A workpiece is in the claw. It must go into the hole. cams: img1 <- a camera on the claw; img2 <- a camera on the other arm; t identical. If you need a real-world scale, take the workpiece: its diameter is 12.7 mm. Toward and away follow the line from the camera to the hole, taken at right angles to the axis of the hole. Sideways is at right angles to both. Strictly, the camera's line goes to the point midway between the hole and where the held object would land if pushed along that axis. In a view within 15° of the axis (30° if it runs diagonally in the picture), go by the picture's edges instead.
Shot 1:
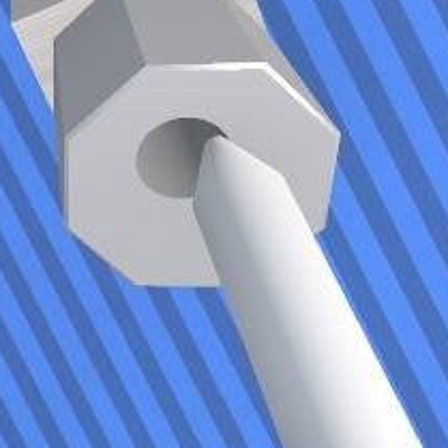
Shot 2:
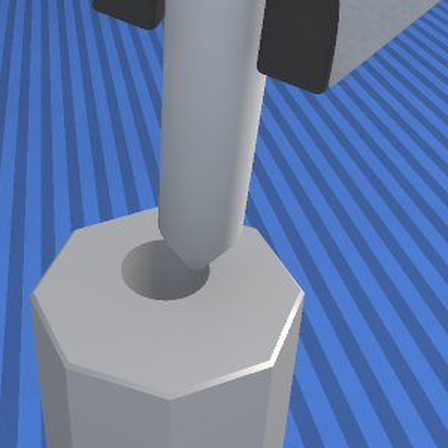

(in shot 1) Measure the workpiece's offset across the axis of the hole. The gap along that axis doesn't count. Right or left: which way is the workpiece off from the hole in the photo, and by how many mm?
Right, 5 mm
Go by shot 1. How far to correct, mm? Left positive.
5 mm
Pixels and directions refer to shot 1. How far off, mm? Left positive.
-5 mm
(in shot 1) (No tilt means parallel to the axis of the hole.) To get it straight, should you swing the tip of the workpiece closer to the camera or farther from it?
farther
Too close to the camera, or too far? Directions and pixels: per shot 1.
Too close.
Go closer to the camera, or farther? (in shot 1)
Farther.
